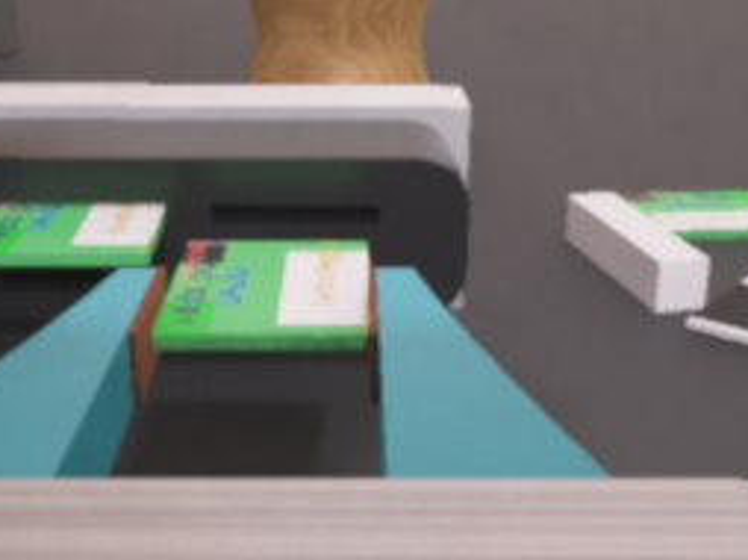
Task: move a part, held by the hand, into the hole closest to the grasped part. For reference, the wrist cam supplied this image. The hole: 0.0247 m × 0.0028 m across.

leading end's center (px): (277, 248)
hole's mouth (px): (295, 214)
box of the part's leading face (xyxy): [188, 241, 366, 256]
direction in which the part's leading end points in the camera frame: [0.00, -0.31, 0.95]
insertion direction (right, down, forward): [-0.02, -0.32, 0.95]
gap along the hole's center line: 14.7 mm
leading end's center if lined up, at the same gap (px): (293, 248)
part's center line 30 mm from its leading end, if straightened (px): (268, 337)
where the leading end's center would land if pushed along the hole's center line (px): (281, 215)
